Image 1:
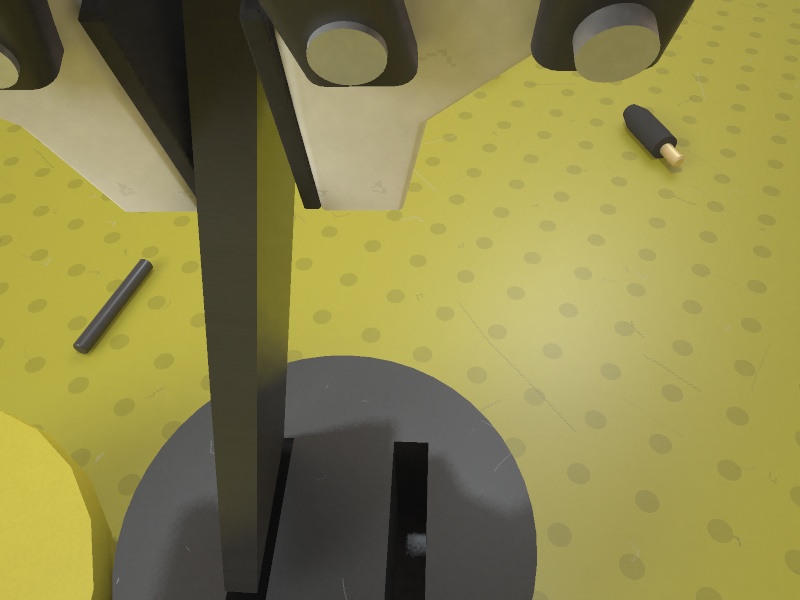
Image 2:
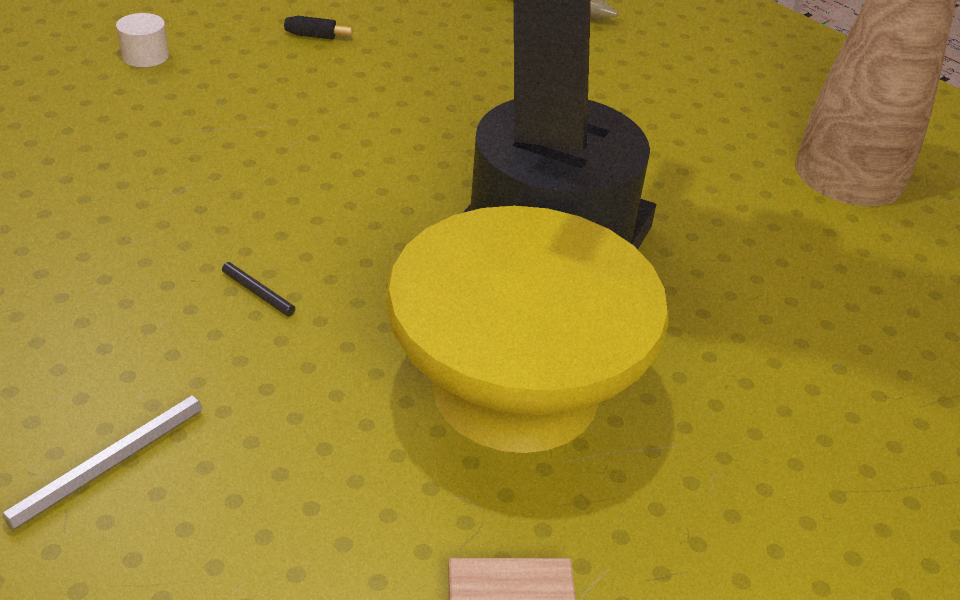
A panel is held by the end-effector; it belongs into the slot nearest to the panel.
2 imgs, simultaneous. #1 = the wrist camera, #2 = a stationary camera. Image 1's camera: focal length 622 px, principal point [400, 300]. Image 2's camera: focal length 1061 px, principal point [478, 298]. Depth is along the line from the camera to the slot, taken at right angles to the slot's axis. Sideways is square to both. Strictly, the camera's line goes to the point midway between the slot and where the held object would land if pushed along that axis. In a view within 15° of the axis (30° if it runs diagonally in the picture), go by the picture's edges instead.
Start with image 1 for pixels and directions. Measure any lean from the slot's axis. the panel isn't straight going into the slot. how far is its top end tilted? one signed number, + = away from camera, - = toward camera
+3°
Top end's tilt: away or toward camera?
away
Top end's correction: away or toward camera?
toward
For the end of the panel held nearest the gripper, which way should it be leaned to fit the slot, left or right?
left
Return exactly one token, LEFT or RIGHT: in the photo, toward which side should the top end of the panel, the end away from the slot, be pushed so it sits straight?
LEFT
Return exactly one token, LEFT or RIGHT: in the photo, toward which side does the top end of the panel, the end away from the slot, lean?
RIGHT
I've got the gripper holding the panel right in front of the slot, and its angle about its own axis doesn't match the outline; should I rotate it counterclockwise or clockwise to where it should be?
Rotate it 2° clockwise.
